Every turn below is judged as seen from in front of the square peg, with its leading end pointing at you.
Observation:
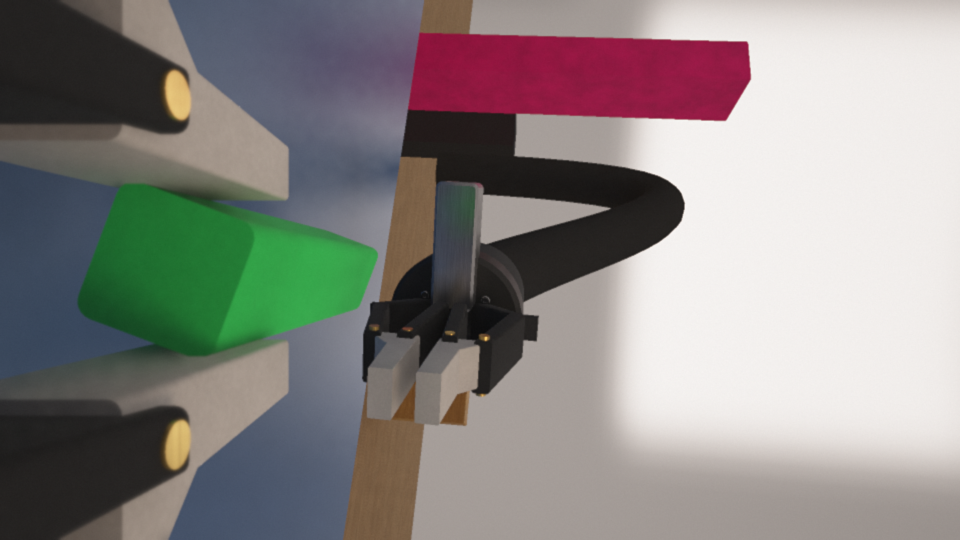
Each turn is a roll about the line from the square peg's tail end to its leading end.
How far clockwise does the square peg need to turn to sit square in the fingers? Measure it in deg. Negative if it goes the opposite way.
21
